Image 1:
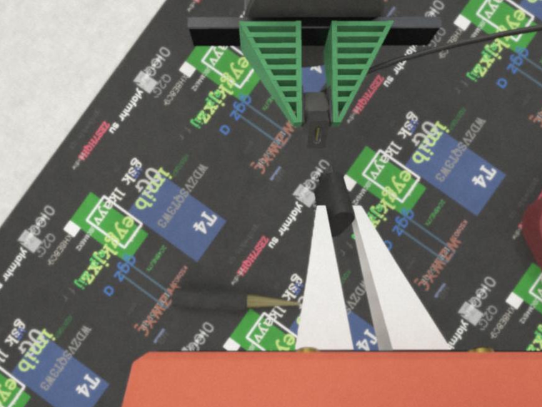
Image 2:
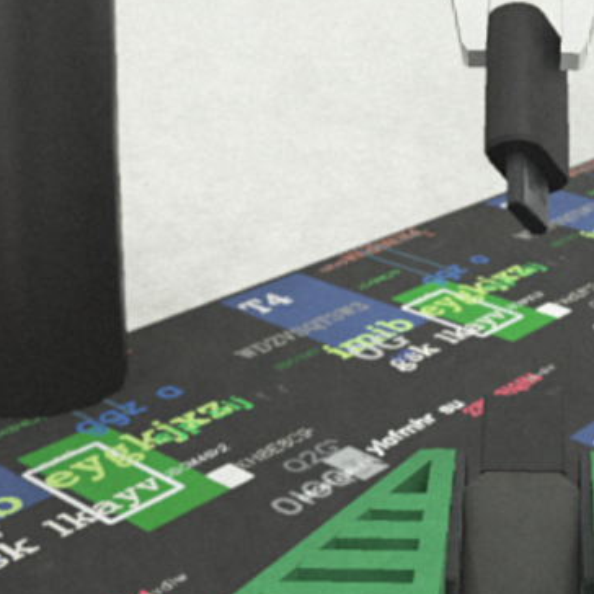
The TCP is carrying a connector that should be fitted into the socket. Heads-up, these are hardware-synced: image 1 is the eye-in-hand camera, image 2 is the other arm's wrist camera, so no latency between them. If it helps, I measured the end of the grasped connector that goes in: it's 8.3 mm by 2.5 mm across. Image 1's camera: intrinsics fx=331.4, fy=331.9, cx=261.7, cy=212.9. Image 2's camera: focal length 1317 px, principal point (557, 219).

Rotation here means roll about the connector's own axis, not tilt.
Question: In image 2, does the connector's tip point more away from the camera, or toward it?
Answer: Toward
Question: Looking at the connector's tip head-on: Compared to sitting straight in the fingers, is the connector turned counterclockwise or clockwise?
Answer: Counterclockwise
